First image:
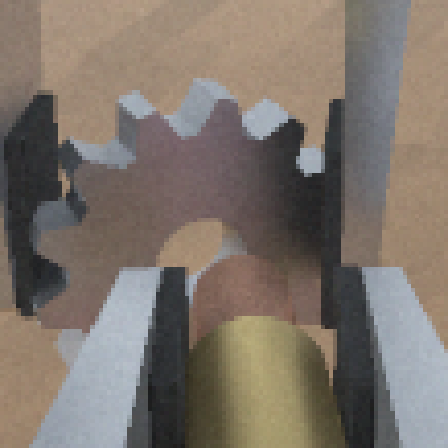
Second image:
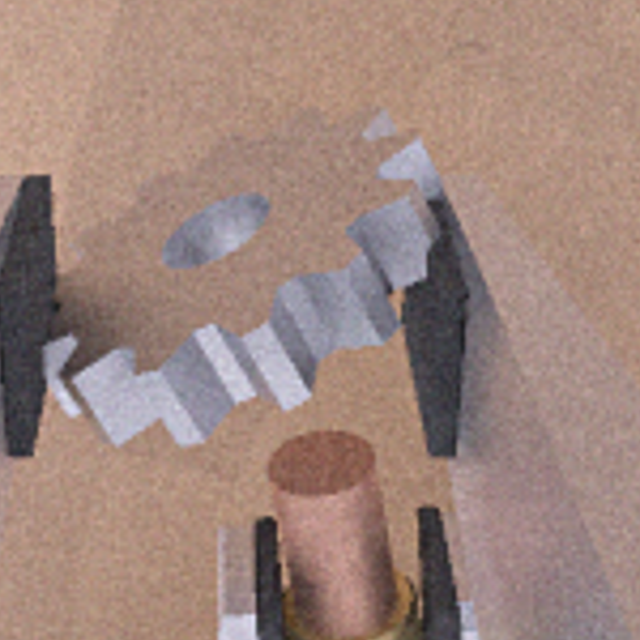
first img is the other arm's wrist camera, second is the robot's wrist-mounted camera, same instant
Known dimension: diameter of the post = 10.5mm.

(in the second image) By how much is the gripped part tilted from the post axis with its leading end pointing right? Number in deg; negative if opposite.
16.8
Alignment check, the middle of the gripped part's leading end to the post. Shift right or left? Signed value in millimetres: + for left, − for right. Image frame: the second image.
-3
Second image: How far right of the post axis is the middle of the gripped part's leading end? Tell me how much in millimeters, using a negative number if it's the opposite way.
-3
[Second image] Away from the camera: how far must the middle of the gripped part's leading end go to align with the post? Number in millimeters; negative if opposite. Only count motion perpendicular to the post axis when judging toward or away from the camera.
-4
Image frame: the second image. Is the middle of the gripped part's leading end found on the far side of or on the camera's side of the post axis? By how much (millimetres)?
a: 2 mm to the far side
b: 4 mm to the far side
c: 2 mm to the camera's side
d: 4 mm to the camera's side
b
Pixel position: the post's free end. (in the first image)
(241, 298)
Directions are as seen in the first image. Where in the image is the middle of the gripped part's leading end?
(201, 263)
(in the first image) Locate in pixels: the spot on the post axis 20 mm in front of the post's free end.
(229, 223)
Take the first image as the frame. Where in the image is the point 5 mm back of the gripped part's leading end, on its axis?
(188, 246)
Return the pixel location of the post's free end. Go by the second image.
(320, 462)
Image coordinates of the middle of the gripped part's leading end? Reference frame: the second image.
(253, 296)
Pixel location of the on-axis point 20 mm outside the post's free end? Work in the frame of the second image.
(286, 284)
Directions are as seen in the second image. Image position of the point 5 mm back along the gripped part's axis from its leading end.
(229, 255)
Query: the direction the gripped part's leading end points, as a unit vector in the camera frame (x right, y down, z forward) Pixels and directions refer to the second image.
[0.47, 0.80, 0.37]
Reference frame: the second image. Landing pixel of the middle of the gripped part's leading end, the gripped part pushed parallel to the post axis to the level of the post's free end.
(283, 444)
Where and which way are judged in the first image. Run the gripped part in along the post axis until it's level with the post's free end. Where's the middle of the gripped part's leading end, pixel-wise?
(209, 330)
